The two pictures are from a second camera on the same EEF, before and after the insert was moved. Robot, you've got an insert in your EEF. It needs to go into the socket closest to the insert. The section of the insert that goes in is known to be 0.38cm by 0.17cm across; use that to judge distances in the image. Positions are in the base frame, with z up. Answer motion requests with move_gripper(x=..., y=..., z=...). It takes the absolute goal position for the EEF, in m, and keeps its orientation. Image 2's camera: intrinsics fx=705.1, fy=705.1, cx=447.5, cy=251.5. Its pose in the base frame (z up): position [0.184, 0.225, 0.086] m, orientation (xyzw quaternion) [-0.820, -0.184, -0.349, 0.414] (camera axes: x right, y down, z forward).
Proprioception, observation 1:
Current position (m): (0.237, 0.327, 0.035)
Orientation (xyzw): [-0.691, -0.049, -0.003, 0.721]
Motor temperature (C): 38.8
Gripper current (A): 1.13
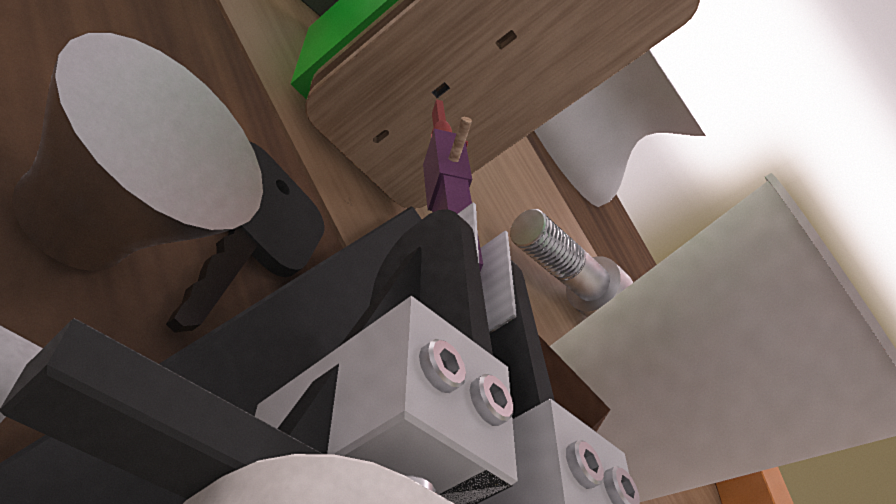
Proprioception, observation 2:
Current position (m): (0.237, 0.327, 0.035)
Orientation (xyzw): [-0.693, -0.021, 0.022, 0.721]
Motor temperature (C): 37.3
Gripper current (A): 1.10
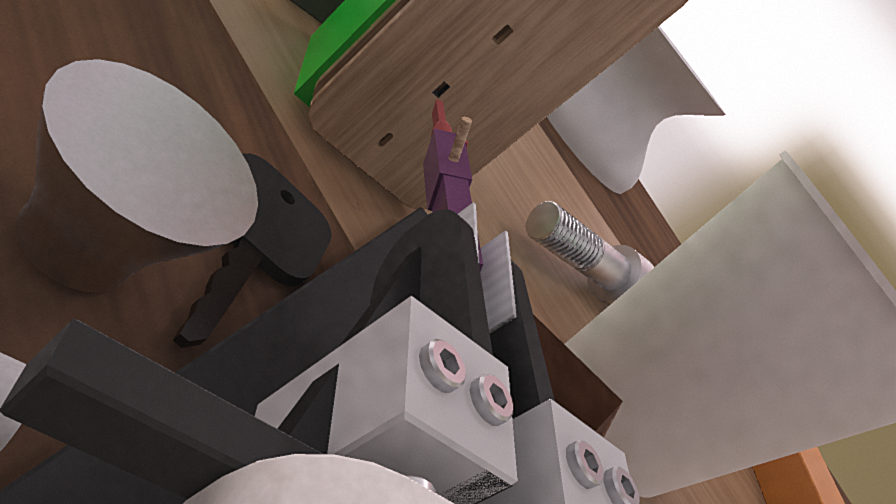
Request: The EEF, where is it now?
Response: (0.237, 0.327, 0.035)
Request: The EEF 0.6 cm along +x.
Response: move_gripper(x=0.243, y=0.327, z=0.035)
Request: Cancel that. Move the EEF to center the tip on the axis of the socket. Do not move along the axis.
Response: move_gripper(x=0.239, y=0.327, z=0.035)
